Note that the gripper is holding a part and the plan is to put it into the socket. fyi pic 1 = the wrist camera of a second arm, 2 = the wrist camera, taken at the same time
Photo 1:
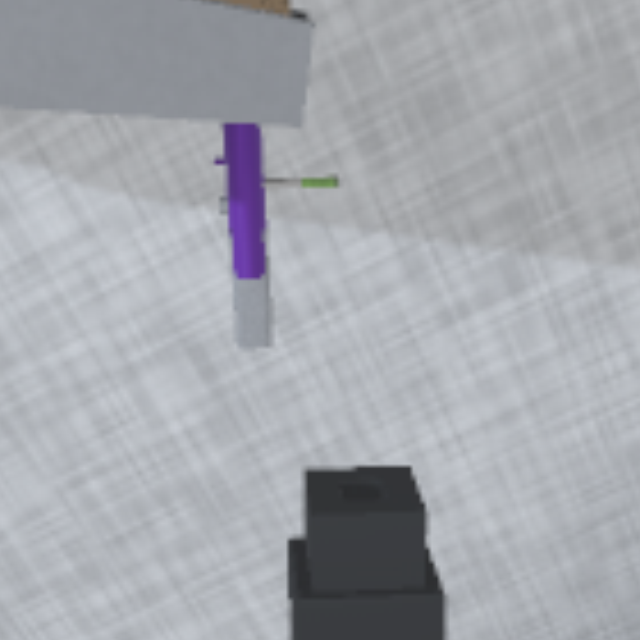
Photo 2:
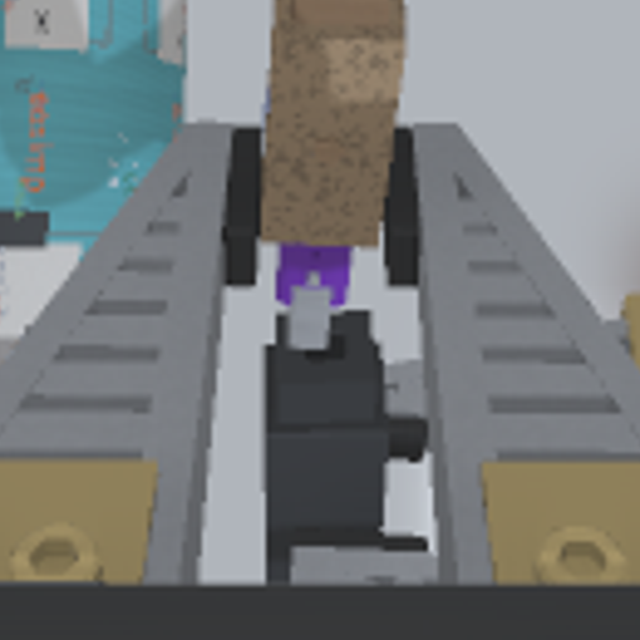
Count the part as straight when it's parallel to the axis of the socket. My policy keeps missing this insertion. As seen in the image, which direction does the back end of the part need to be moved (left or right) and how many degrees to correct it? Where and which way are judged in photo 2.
Left, 3 degrees

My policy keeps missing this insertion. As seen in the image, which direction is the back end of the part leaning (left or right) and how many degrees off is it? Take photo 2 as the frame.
Right, 3 degrees

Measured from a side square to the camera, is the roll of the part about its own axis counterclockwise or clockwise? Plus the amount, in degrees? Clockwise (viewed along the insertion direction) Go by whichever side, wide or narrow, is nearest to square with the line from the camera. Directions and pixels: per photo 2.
Hard to tell from this view: somewhere between 27° clockwise and 13° counterclockwise. A closer look or another angle would help.

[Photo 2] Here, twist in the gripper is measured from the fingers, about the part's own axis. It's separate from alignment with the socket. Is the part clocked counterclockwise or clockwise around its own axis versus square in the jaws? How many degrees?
Unclear from this view: somewhere between 7° clockwise and 25° counterclockwise. A closer look or another angle would help.

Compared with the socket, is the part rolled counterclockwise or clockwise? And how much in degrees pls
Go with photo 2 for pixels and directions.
Hard to tell from this view: somewhere between 16° clockwise and 17° counterclockwise. I'd look again from closer, or from another side.

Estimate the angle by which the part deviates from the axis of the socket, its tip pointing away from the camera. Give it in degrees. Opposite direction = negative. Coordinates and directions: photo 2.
1

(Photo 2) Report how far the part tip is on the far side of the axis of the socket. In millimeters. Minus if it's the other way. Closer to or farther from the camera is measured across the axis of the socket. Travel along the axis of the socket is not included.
-8.1

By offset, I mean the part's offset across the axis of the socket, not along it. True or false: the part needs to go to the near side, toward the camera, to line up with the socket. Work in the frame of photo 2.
False
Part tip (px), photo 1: [255, 341]
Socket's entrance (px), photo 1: [362, 489]
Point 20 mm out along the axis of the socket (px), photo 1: [361, 232]
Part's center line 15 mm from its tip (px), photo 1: [242, 134]
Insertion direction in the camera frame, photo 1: [0.00, 0.88, 0.48]
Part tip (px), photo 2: [307, 337]
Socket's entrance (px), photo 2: [325, 346]
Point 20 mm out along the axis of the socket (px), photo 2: [328, 210]
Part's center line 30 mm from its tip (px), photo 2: [330, 97]
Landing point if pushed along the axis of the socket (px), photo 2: [306, 413]
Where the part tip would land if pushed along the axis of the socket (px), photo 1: [261, 483]
